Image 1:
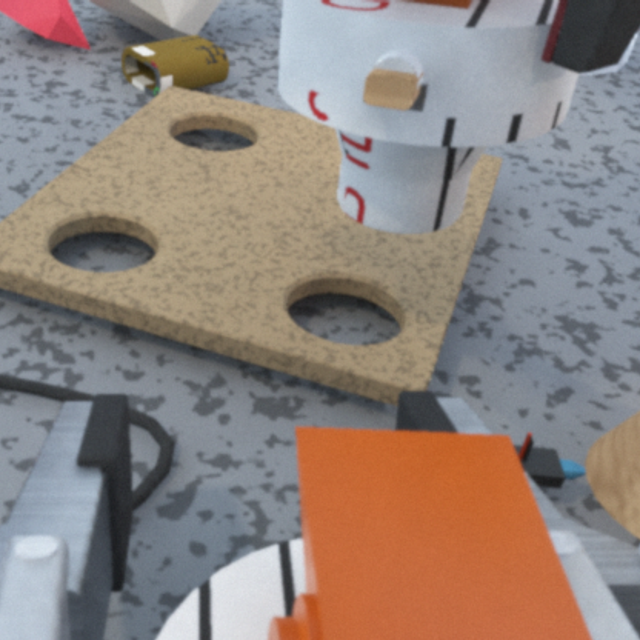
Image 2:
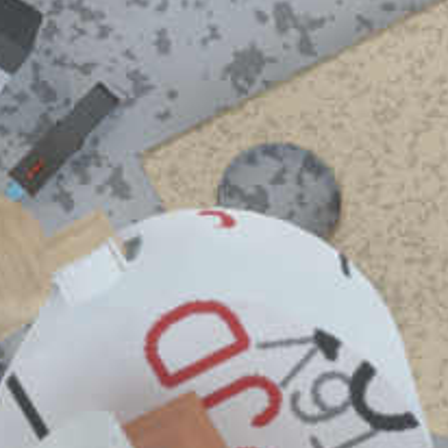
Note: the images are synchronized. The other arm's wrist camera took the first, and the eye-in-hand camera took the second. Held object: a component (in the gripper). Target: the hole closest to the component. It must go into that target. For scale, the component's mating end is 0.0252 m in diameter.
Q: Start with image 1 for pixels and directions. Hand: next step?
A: Tilt the component's tail end 2.8° right, pivoting on its tip. Shift the component 6.3 mm left and 4.2 mm away from the camera. Then slide it straight in.
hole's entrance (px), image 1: (346, 306)
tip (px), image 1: (398, 206)
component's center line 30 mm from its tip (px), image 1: (424, 55)
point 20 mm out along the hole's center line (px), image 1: (362, 229)
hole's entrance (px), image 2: (278, 205)
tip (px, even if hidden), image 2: (227, 289)
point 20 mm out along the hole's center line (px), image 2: (273, 259)
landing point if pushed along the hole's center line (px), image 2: (244, 206)
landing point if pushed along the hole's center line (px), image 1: (371, 322)
